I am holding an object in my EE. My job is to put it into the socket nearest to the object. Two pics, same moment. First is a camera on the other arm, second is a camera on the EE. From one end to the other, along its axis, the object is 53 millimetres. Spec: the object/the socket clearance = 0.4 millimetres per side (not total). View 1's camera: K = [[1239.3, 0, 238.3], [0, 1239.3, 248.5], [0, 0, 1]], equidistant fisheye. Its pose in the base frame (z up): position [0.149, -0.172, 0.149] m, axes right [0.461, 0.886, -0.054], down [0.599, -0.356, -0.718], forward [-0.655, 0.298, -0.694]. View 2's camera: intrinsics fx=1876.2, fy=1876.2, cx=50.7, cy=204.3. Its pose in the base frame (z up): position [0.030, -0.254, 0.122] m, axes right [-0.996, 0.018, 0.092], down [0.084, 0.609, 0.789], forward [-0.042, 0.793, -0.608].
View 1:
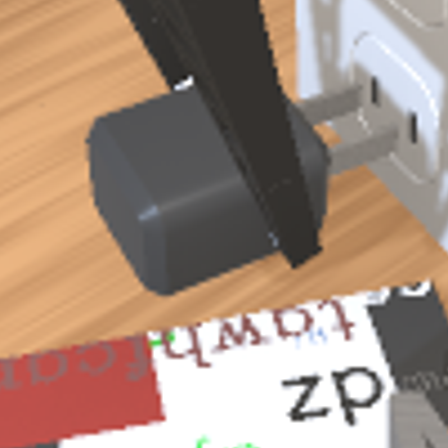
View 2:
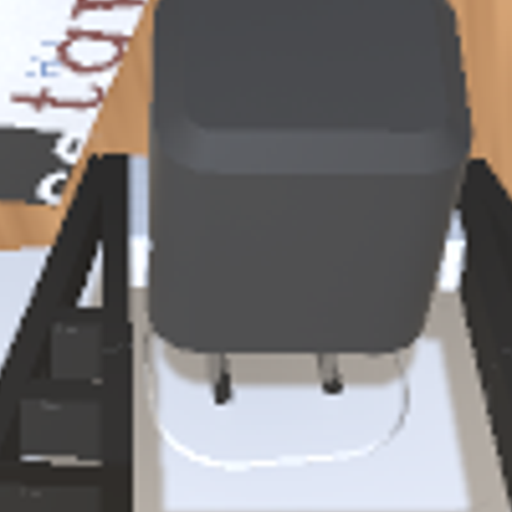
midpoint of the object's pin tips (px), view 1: [377, 115]
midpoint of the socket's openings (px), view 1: [394, 108]
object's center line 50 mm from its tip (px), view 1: [129, 207]
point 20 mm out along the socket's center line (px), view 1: [301, 143]
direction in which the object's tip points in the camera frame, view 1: [0.89, -0.35, 0.30]
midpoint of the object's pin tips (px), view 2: [268, 360]
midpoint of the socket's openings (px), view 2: [274, 372]
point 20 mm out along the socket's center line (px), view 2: [288, 272]
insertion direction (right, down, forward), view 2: [0.02, 0.61, 0.79]
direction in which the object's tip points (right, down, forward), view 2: [0.02, 0.60, 0.80]
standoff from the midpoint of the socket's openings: 4.3 mm
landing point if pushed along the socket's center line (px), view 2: [265, 380]
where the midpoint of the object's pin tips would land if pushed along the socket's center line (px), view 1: [397, 108]
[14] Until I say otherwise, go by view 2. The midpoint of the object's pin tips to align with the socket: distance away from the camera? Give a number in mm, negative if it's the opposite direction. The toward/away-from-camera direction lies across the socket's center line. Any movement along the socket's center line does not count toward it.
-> 1.2
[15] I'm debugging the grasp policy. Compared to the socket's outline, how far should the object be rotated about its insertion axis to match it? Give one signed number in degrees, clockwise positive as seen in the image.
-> -7°
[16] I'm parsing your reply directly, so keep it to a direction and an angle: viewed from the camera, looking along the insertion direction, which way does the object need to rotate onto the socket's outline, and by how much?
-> counterclockwise 7°
